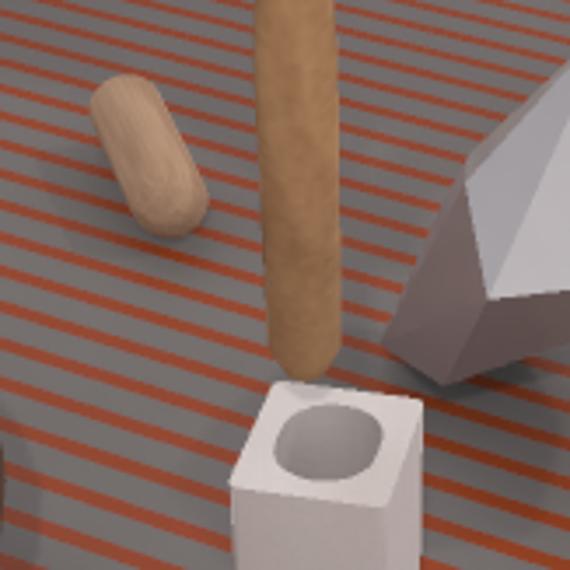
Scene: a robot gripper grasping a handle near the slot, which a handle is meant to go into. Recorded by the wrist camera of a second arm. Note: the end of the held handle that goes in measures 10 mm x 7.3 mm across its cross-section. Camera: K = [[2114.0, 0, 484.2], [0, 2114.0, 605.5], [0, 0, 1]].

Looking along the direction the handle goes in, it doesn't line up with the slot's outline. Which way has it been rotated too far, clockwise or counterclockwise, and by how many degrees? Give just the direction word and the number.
counterclockwise 14.0
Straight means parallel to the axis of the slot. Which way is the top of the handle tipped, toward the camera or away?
toward
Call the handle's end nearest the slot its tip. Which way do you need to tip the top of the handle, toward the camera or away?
away
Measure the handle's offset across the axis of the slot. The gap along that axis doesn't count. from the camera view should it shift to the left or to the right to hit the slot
to the right
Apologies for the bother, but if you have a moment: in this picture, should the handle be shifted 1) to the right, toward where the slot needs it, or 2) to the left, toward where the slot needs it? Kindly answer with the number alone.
1
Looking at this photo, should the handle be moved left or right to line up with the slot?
It should be moved right.
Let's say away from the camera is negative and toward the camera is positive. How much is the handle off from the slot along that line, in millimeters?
-1.8 mm
